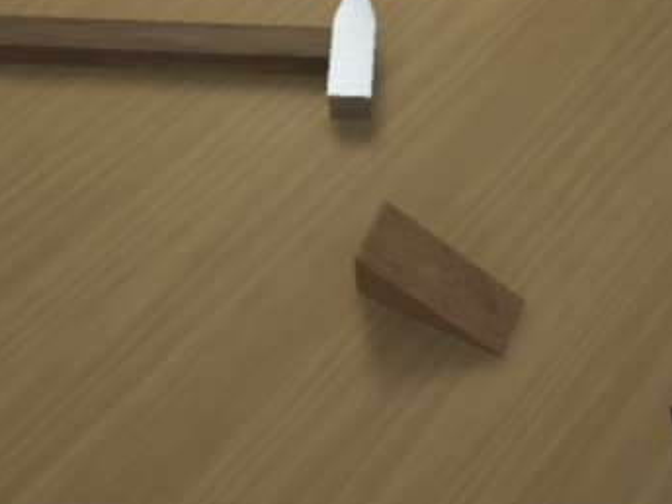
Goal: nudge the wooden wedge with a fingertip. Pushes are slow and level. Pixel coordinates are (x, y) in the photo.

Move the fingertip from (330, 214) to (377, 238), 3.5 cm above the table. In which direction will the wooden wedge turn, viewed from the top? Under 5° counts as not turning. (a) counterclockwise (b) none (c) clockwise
b
